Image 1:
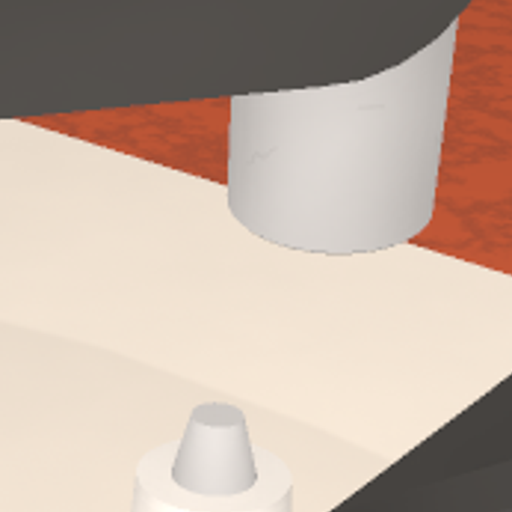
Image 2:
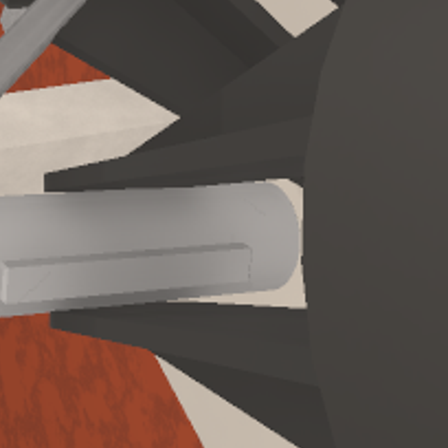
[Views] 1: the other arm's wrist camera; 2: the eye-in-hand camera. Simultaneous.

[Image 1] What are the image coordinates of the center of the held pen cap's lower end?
[329, 205]
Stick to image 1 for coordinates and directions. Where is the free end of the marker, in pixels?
[217, 414]
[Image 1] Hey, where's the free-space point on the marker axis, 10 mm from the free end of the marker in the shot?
[226, 282]
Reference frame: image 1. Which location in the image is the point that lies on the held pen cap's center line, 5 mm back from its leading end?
[334, 146]
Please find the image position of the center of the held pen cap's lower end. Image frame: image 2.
[268, 235]
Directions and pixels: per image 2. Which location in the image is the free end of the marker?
[335, 80]
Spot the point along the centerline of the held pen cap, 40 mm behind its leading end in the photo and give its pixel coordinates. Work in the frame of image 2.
[29, 254]
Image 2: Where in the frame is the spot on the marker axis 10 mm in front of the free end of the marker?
[276, 89]
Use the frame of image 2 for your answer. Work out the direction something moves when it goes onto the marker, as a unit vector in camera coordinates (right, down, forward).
[0.92, -0.16, 0.36]
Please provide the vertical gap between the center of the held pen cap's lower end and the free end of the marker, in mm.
7 mm
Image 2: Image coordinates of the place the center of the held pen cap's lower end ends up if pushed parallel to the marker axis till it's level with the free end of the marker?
[307, 227]
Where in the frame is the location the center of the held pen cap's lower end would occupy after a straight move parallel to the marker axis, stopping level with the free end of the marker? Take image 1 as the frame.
[321, 288]
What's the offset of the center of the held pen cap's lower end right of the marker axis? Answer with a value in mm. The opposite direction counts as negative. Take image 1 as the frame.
+7
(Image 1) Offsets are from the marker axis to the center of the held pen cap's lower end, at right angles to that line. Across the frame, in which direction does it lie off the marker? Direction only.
right
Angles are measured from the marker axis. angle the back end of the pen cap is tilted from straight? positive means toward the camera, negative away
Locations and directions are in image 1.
+7°
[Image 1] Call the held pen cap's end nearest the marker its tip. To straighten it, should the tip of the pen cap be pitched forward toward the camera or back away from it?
The tip should be pitched forward toward the camera.
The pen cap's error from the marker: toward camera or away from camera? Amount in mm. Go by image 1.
Away from camera, 24 mm.
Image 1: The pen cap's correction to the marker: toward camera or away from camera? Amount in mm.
Toward camera, 24 mm.
